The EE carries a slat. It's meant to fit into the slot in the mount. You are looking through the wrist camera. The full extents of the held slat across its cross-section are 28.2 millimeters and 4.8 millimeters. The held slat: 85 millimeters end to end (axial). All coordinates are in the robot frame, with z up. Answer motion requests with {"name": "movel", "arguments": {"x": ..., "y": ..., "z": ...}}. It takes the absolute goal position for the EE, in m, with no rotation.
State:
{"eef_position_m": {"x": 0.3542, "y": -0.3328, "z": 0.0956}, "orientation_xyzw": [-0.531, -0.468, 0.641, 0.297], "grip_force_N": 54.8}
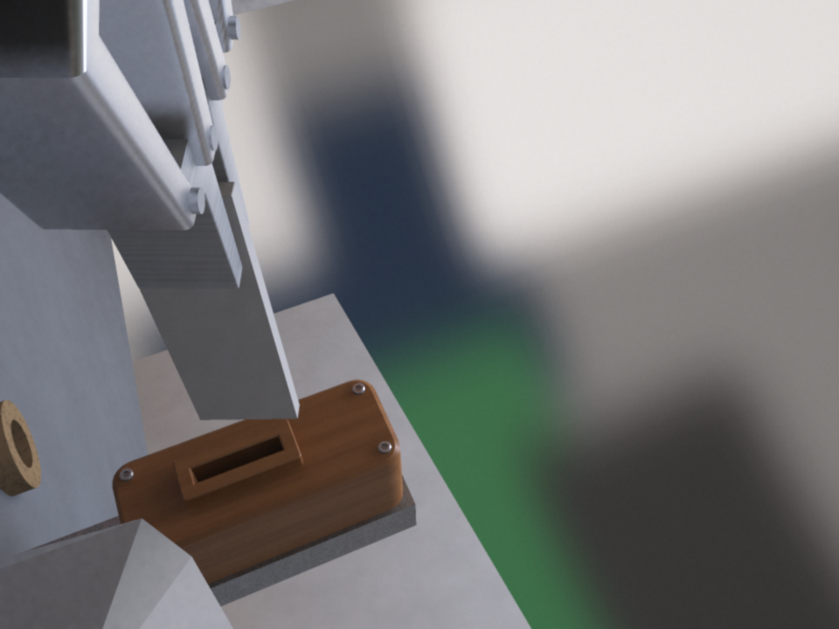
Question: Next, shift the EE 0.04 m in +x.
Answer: {"name": "movel", "arguments": {"x": 0.3942, "y": -0.3328, "z": 0.0956}}
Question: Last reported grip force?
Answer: 54.8 N
